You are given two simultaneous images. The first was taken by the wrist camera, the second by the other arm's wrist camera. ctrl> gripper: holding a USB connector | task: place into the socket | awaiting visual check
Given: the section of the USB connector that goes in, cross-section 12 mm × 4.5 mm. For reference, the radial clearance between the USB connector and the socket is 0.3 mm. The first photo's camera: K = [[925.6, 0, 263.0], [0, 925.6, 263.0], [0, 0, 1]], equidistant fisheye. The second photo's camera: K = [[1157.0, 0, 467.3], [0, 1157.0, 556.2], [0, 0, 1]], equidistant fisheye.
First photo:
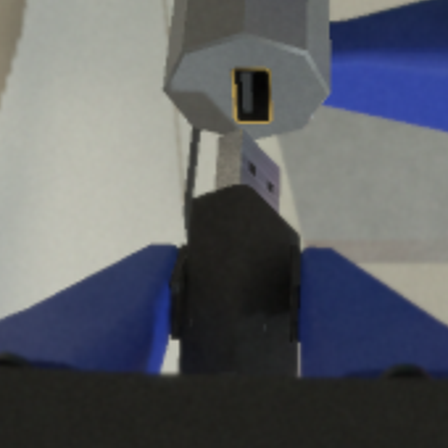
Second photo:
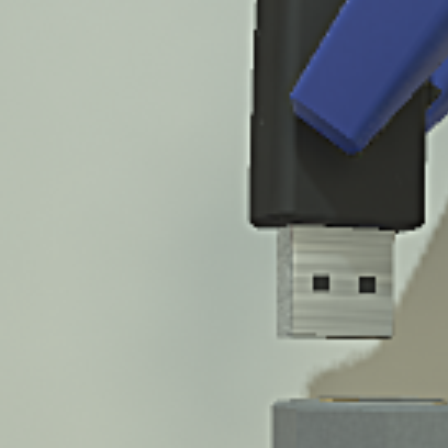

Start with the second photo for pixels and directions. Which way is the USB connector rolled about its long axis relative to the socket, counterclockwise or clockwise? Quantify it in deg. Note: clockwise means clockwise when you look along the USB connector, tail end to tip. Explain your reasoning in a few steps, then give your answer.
Across its tip, its midline runs from x=282, y=337 to x=384, y=338
Matched to the socket, that would run from x=279, y=338 to x=390, y=338
So it's rolled about 29° counterclockwise
So: counterclockwise, 29 degrees
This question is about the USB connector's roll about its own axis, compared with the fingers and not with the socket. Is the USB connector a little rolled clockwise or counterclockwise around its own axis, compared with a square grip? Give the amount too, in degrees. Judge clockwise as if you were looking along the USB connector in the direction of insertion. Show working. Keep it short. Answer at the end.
Across its tip, its midline runs from x=282, y=337 to x=384, y=338
Square in the fingers, that would run from x=279, y=338 to x=390, y=338
So it's rolled about 29° counterclockwise
So: counterclockwise, 29 degrees
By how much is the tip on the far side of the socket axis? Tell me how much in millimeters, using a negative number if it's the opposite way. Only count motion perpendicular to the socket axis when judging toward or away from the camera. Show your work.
The second photo: tip at x=334, y=338, socket at x=385, y=401
The first photo: tip at x=250, y=152, socket at x=252, y=96
Let g be the gap along the axis, d the offset away from the second photo's camera, and s the offset to the right in the second photo
s ≈ -5.5 mm
In the second photo it looks 6.7 mm out along the axis: 1.0 g + 0.04 d = 6.7
In the first photo it looks 0.1 mm across the axis (right is positive): -0.99 d - 0.12 s = 0.1
Solving: g = 6.7 mm, d = 0.6 mm
So: 0.6
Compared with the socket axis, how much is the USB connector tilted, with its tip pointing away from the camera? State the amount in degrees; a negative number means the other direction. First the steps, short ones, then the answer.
Tip at x=334, y=338
30 mm back along its center line: x=340, y=66
If it were straight, that would be at x=340, y=66
The difference has a component of 0.0 px farther from the camera
At about 2.25 px/mm, that's 0.0 / 2.25 = 0.0 mm
Its tail end leans asin(0.0 / 30) = 0° that way
So: 0
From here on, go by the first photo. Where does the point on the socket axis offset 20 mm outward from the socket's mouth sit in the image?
x=246, y=204
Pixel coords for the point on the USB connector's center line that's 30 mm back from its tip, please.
x=241, y=326
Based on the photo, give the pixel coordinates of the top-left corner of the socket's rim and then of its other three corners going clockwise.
x=234, y=69, x=268, y=69, x=268, y=121, x=237, y=121
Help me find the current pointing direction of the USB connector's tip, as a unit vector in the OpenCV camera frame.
[0.03, -0.87, 0.49]
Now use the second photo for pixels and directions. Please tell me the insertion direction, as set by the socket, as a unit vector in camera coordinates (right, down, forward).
[-0.02, 0.99, 0.17]
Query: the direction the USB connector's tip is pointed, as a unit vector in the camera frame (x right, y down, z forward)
[-0.02, 0.99, 0.17]
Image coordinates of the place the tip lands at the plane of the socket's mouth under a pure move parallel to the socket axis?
x=334, y=400
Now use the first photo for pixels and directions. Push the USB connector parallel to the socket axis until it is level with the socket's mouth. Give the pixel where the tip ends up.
x=251, y=118
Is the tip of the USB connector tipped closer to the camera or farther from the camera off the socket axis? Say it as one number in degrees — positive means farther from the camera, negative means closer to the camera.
0
